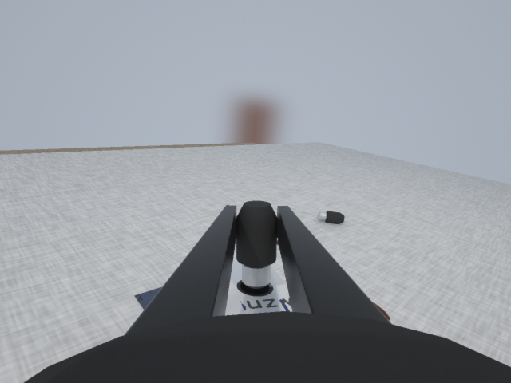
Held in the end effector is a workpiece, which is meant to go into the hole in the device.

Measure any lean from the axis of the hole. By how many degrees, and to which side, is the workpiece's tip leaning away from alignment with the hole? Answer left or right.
4.4 degrees, right
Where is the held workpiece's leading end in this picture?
[256, 283]
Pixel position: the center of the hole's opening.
[255, 286]
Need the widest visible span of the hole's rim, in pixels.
30
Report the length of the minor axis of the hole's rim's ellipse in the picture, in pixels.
15
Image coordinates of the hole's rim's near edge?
[254, 294]
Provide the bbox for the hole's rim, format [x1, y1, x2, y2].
[240, 279, 269, 294]
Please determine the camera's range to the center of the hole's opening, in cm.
17.2 cm
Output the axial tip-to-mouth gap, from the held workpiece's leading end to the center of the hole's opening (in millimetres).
2.3
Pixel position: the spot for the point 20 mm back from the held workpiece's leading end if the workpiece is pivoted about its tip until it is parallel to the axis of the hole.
[259, 247]
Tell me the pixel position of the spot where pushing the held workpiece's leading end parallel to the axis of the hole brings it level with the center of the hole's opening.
[255, 287]
